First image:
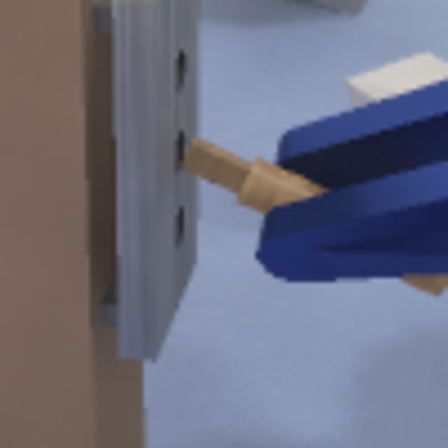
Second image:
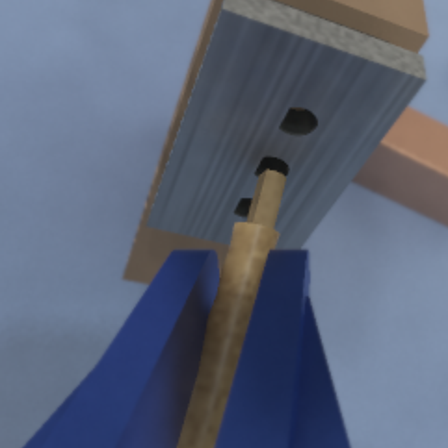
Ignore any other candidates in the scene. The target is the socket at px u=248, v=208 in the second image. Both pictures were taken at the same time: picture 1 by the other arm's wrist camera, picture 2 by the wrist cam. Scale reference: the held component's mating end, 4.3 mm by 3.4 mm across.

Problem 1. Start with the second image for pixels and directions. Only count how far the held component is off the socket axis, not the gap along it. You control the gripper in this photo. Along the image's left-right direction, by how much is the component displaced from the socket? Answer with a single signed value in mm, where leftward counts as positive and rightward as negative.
-2.6 mm
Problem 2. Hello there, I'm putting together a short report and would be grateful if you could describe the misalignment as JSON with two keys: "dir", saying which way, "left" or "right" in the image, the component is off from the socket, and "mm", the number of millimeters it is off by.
{"dir": "right", "mm": 2.6}
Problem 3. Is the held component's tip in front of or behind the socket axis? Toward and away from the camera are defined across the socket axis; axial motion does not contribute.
In front
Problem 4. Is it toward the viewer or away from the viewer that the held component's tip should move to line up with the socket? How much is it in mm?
10.0 mm away
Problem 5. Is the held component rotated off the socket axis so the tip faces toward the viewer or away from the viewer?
Toward
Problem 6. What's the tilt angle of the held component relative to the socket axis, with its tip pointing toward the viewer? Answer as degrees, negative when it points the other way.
20
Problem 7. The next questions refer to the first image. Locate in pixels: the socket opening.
[179, 226]
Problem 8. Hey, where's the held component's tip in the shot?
[187, 151]
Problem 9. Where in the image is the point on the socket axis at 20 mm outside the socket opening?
[342, 245]
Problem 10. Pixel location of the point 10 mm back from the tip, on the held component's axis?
[263, 187]
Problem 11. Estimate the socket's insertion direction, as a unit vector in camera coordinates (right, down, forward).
[-0.96, -0.10, 0.25]
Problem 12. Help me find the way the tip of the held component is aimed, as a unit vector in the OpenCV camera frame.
[-0.90, -0.43, 0.11]
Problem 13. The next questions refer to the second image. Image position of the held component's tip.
[271, 174]
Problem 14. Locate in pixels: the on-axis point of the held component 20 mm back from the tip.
[231, 327]
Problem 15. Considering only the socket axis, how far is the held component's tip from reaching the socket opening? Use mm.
0.9 mm
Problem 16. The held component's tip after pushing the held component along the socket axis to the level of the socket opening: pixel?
[271, 169]
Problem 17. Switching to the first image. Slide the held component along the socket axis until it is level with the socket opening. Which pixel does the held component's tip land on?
[180, 151]
